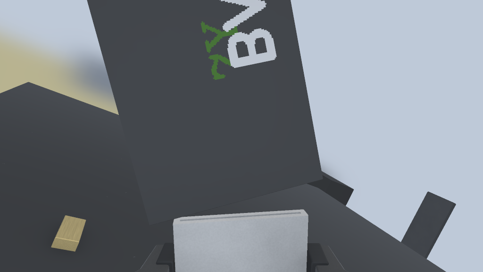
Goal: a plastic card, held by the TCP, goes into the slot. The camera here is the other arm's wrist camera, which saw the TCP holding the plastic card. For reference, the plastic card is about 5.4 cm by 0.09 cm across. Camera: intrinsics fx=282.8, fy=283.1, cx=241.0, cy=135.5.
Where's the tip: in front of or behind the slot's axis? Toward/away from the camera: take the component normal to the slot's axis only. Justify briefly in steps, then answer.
Tip at (239, 201), slot at (241, 216)
Gap along the axis ≈ 23.0 mm
Pushed straight in, it lands at (240, 270)
Its miss has a component of 52.0 px toward the viewer
Scale that way ≈ 1.37 px/mm
Offset = 52.0 / 1.37 = 38.0 mm
Answer: in front

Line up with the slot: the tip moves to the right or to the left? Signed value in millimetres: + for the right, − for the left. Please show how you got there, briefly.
Tip at (239, 201), slot at (241, 216)
Gap along the axis ≈ 23.0 mm
Pushed straight in, it lands at (240, 270)
Its miss has a component of 1.9 px to the left
Scale that way ≈ 2.62 px/mm
Offset = 1.9 / 2.62 = 0.7 mm
Answer: 0.7

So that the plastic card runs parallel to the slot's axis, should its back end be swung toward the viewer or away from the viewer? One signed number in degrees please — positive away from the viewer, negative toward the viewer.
-1

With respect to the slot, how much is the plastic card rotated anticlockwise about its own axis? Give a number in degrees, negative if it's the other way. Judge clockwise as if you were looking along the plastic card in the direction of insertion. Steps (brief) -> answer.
Across its tip, its midline runs from (154, 223) to (318, 180)
Matched to the slot, that would run from (155, 222) to (319, 180)
So it's rolled about 2° anticlockwise
Answer: 2

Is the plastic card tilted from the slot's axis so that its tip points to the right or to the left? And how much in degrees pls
right, 12 deg
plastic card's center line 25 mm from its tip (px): (221, 120)
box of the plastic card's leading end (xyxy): [154, 179, 319, 224]
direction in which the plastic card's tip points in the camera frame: [0.21, 0.97, 0.14]
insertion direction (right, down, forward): [0.01, 0.99, 0.17]
